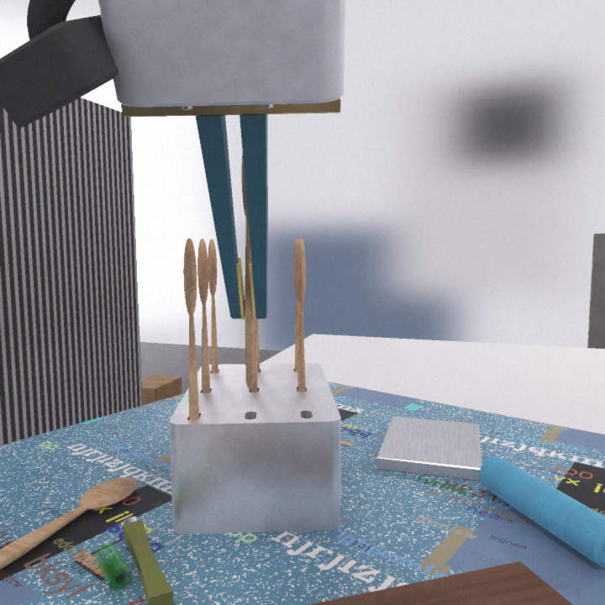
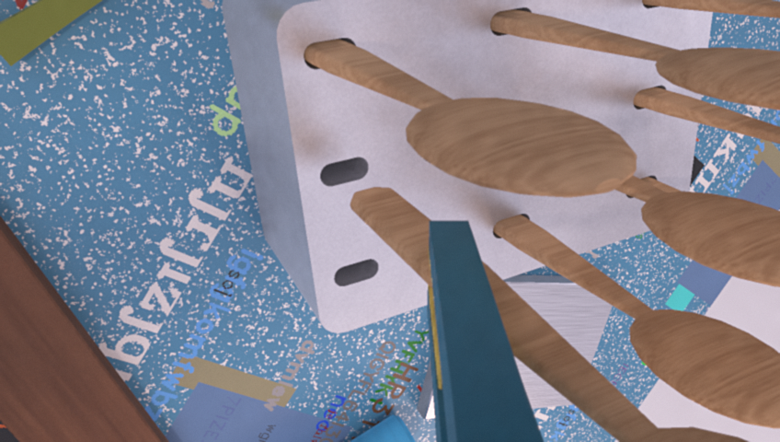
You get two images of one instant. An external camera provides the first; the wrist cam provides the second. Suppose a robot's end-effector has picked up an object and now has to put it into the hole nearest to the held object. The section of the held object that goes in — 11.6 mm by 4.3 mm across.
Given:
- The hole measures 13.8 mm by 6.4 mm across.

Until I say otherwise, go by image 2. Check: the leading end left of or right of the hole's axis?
left

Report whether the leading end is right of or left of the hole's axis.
left

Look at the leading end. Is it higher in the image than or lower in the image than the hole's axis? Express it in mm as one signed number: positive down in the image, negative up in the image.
0.1

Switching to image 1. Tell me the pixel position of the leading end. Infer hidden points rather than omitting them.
(250, 386)

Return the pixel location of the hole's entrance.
(250, 415)

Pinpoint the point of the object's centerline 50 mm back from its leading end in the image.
(249, 296)

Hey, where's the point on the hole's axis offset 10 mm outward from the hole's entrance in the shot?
(250, 397)

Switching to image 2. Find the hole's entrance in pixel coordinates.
(344, 171)

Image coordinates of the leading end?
(366, 194)

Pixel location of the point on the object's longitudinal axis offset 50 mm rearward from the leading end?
(473, 288)

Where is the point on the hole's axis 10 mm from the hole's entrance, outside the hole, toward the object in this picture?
(359, 184)

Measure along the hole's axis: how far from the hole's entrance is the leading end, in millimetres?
16.6 mm

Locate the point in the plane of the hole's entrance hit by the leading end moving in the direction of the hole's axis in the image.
(341, 172)

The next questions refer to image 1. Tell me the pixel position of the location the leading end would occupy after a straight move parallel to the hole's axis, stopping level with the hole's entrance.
(250, 415)
